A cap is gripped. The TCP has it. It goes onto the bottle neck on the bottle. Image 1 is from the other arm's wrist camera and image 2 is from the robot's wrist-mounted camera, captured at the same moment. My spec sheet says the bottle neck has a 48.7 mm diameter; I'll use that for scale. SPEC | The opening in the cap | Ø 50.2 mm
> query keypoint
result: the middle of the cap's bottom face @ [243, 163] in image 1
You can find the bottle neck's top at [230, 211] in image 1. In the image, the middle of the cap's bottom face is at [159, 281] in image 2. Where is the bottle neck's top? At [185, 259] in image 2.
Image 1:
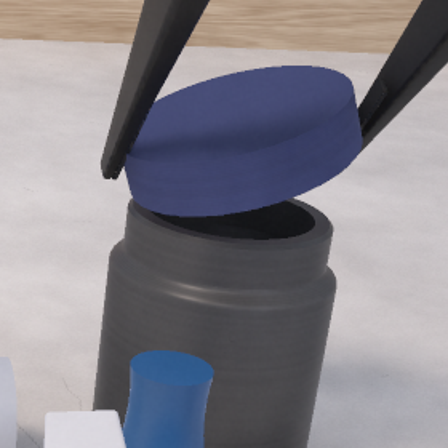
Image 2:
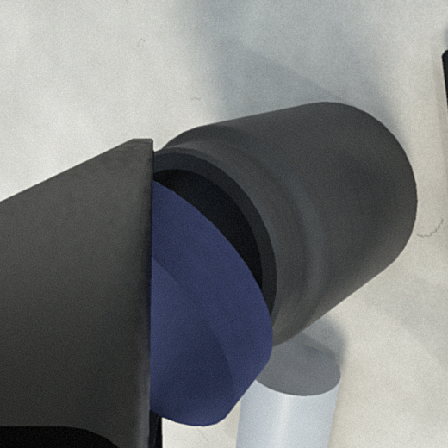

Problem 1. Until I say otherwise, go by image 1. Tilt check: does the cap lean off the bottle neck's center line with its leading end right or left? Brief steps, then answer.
Leading end at [243, 163]
10 mm back along its center line: [235, 123]
If it were straight, that would be at [250, 121]
The difference has a component of 14.4 px left
At about 4.44 px/mm, that's 14.4 / 4.44 = 3.2 mm
Its rear end leans asin(3.2 / 10) = 19° that way, so its leading end points right
So: Right

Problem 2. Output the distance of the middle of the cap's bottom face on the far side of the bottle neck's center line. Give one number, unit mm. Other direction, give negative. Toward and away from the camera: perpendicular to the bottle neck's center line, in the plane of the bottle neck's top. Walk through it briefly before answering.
Image 1: leading end at [243, 163], bottle neck at [230, 211]
Image 2: leading end at [159, 281], bottle neck at [185, 259]
Let g be the gap along the axis, d the offset away from image 1's camera, and s the offset to the right in image 1
s ≈ 1.5 mm
In image 1 it looks 11.2 mm out along the axis: 0.96 g + 0.29 d = 11.2
In image 2 it looks 2.0 mm across the axis (down is positive): -0.84 d - 0.54 s = 2.0
Solving: g = 12.7 mm, d = -3.3 mm
So: -3.3

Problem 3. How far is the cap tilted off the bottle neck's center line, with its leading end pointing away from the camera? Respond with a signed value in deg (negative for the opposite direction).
+8
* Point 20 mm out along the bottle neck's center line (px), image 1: [242, 129]
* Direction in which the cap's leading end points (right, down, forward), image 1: [0.28, 0.85, 0.45]
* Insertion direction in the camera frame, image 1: [-0.07, 0.91, 0.41]
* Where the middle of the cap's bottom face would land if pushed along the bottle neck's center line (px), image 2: [198, 263]
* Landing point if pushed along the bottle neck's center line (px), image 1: [235, 216]

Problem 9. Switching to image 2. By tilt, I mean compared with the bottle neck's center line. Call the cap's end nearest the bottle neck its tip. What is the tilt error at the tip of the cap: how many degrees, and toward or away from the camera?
12° toward the camera

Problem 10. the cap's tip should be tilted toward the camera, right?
no

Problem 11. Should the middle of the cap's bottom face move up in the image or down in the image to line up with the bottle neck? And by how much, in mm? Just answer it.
Up, 2.0 mm

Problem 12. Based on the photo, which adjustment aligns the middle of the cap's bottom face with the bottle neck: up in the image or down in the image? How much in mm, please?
Up, 2.0 mm
